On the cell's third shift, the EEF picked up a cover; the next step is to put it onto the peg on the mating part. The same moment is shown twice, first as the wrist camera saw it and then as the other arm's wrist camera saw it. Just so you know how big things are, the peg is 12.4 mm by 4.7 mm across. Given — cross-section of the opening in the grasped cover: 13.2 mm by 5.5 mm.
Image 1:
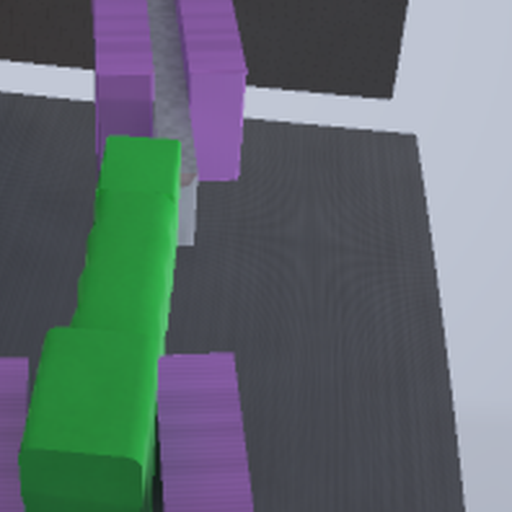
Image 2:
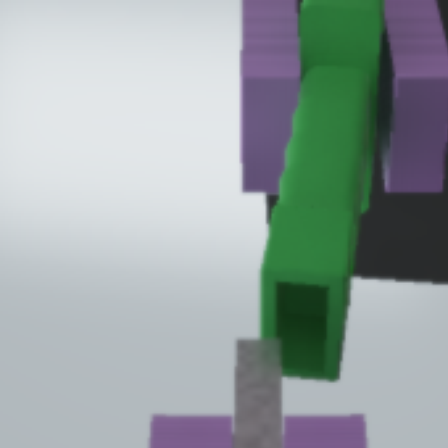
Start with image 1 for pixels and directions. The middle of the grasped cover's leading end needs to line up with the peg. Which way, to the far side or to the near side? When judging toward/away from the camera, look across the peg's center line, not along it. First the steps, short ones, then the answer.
Image 1: leading end at [143, 189], peg at [177, 217]
Image 2: leading end at [300, 328], peg at [258, 371]
Let g be the gap along the axis, d the offset away from image 1's camera, and s the offset to the right in image 1
s ≈ -4.0 mm
In image 1 it looks -3.8 mm out along the axis: 0.67 g + 0.74 d + 0.01 s = -3.8
In image 2 it looks 4.6 mm out along the axis: 0.72 g - 0.69 d + 0.06 s = 4.6
Solving: g = 1.0 mm, d = -6.0 mm
Final answer: far side

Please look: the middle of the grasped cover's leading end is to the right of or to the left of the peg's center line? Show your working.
Leading end at [143, 189], peg at [177, 217]
Gap along the axis ≈ 1.0 mm
Pushed straight on, it lands at [142, 184]
Its miss has a component of 32.2 px left
Scale that way ≈ 7.99 px/mm
Offset = 32.2 / 7.99 = 4.0 mm
Final answer: left

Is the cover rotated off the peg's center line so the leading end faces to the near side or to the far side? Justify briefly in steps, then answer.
If it were straight, the cover would be seen about 41° from end-on
It's seen about 40° from end-on
Its back end leans 41 - 40 = 1° to the near side, so its leading end points to the far side
Final answer: far side

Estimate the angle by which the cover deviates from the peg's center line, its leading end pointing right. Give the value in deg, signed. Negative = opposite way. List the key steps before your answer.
Leading end at [143, 189]
30 mm back along its center line: [114, 369]
If it were straight, that would be at [156, 373]
The difference has a component of 40.8 px left
At about 9.6 px/mm, that's 40.8 / 9.6 = 4.2 mm
Its back end leans asin(4.2 / 30) = 8° that way, so its leading end points right
Final answer: 8

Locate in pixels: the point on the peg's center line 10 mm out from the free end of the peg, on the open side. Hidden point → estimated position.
[183, 271]

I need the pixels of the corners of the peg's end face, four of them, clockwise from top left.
[169, 187], [188, 186], [185, 245], [167, 246]

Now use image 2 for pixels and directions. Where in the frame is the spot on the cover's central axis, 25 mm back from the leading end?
[324, 185]

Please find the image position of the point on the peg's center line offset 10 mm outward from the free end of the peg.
[258, 309]

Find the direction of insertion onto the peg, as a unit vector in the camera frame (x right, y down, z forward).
[0.00, 0.49, -0.87]

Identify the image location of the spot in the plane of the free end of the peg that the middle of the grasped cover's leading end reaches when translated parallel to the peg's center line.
[301, 334]

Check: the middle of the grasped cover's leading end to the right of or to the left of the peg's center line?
right
